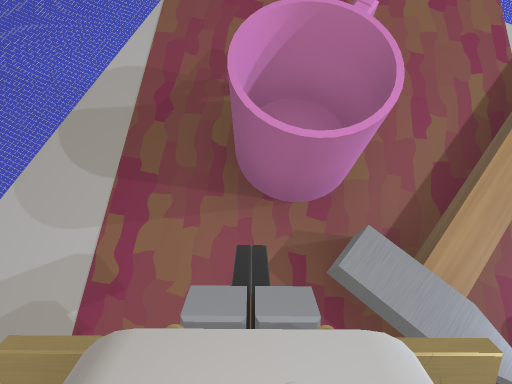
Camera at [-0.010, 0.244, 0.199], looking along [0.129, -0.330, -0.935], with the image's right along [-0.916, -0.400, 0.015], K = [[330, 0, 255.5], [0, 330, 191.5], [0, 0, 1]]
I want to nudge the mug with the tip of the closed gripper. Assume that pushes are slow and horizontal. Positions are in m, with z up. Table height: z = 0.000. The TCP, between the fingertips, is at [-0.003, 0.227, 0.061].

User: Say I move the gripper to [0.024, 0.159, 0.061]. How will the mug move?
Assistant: It slides, and turns clockwise by about 15° (seen from above).

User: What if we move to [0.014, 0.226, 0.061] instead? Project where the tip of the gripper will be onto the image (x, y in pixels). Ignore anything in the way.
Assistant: [215, 250]

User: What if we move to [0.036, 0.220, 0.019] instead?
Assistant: [192, 237]

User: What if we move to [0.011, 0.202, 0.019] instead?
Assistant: [245, 227]

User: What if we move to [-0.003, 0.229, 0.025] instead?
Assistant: [249, 282]

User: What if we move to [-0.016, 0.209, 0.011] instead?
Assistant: [285, 260]
